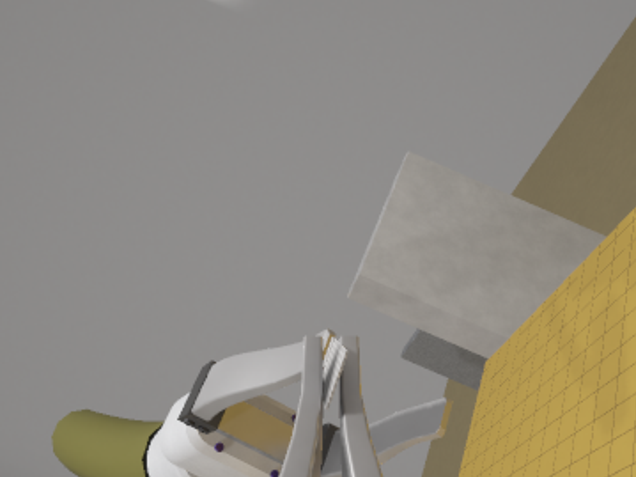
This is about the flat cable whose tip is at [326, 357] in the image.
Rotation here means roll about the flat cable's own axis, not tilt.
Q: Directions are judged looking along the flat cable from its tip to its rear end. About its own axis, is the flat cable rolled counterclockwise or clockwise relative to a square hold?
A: counterclockwise

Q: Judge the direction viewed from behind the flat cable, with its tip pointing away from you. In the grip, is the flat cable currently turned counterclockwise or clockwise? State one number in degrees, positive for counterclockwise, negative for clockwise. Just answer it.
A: -20
